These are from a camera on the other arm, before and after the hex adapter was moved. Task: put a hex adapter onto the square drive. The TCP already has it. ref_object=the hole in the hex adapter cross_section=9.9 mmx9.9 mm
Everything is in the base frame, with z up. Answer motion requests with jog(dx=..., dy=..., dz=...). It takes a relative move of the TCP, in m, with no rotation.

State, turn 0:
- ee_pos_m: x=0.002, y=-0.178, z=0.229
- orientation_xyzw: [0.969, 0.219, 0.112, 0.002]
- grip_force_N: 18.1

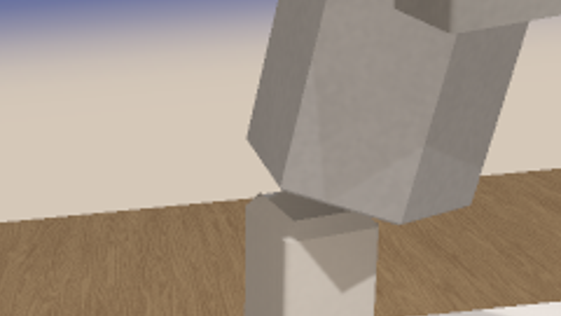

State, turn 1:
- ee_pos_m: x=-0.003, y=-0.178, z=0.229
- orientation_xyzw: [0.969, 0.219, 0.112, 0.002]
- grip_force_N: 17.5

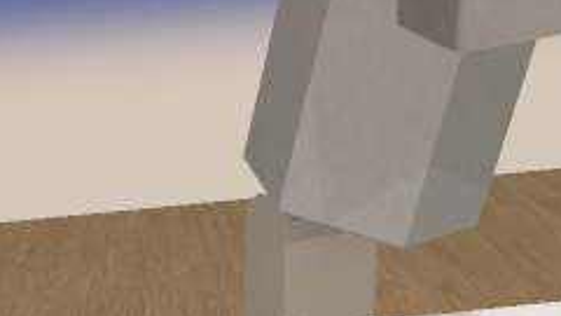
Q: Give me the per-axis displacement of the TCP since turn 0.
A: x=-0.005, y=0.000, z=0.000

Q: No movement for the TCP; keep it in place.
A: jog(dx=0.000, dy=0.000, dz=0.000)
